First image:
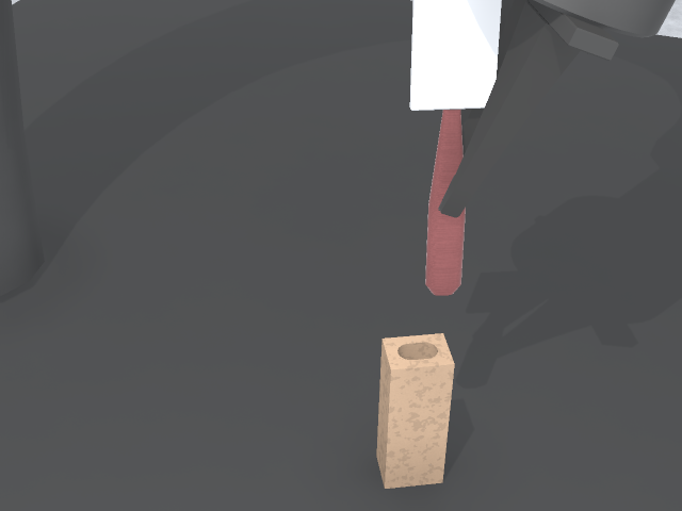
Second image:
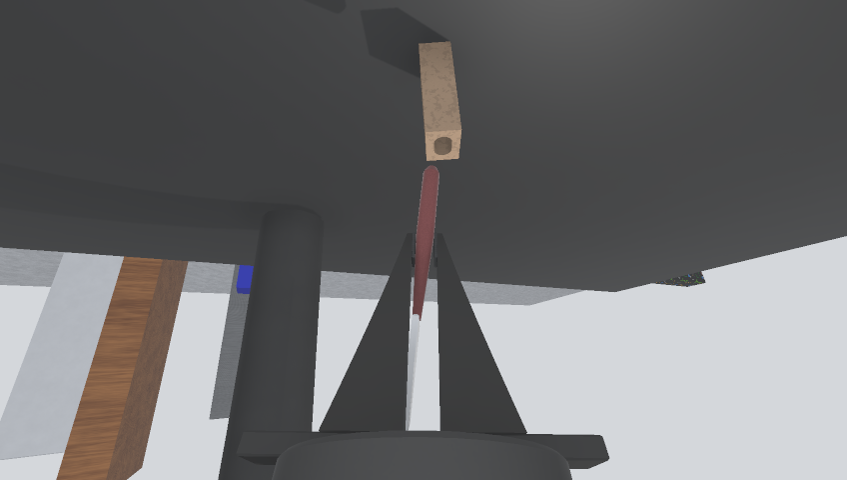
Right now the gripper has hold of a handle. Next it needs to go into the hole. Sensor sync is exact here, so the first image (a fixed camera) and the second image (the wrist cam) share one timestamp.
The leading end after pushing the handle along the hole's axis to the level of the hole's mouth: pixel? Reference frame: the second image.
(429, 134)

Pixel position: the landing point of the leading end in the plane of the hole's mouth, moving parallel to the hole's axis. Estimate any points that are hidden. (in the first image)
(438, 336)

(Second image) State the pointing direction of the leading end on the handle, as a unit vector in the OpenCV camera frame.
[0.10, -0.92, 0.38]

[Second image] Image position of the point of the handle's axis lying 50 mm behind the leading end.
(422, 265)

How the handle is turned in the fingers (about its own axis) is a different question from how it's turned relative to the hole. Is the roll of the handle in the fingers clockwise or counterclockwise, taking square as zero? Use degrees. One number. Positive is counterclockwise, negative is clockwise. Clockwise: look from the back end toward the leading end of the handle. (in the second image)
0

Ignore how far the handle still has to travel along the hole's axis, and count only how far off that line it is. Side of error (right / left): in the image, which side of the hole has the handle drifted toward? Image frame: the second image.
Left

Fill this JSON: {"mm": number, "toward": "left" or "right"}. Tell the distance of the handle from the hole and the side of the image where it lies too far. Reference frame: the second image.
{"mm": 6.9, "toward": "left"}

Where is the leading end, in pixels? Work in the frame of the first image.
(442, 292)

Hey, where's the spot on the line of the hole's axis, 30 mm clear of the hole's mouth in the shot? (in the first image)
(422, 289)

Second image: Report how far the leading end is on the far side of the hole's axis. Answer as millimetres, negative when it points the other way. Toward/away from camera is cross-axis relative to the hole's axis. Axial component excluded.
-10.7

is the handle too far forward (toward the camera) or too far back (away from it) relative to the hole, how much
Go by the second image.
too far forward, 10.7 mm

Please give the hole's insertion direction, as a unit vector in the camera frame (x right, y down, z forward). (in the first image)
[-0.01, 0.82, 0.57]

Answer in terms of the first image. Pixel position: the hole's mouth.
(417, 351)

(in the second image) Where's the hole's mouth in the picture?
(442, 146)

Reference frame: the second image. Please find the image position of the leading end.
(431, 170)

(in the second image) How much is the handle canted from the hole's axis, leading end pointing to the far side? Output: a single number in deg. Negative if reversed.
1

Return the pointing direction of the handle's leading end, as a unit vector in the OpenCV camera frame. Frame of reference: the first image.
[0.00, 0.90, 0.44]

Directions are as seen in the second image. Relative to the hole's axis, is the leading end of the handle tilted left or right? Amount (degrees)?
right, 9°

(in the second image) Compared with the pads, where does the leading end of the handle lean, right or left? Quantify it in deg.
right, 5°

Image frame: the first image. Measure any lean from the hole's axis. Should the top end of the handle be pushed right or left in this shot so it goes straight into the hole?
Right.

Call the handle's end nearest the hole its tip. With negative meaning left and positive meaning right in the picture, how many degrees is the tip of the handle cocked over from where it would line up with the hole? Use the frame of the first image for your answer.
2°
